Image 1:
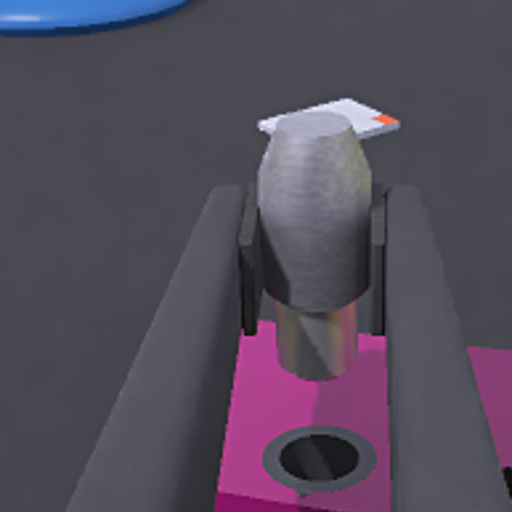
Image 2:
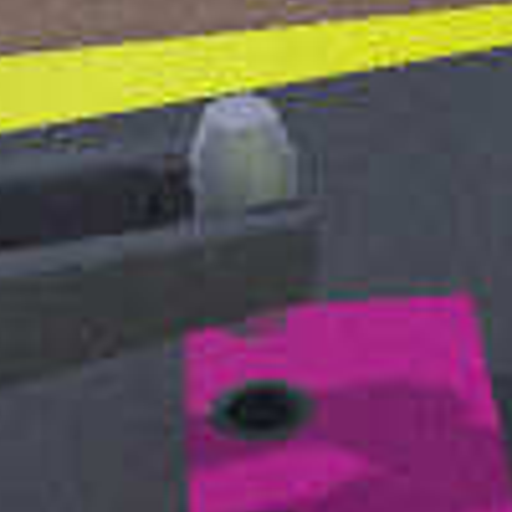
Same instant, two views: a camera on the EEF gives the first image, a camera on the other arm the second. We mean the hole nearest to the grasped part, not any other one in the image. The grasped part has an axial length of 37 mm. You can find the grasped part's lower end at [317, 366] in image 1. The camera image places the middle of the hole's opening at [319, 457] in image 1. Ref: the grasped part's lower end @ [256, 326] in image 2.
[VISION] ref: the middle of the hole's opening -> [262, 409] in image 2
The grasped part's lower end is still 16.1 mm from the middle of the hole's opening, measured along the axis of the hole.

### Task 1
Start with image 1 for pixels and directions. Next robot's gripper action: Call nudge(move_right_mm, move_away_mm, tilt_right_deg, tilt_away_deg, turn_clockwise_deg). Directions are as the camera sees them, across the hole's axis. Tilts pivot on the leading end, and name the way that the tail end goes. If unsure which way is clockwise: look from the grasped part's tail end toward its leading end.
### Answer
nudge(0.0, -0.2, 0, 0, 0)
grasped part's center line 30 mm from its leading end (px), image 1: [314, 174]
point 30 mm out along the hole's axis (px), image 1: [316, 282]
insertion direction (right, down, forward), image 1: [0.00, 0.97, 0.25]
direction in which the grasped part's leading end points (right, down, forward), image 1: [0.00, 0.97, 0.25]
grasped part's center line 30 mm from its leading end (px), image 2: [242, 156]
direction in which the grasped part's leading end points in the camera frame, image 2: [-0.01, 0.80, 0.59]
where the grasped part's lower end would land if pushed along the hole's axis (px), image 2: [263, 409]
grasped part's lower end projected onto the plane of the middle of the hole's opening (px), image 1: [319, 457]
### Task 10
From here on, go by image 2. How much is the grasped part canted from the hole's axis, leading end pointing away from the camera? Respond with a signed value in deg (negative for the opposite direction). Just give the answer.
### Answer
0
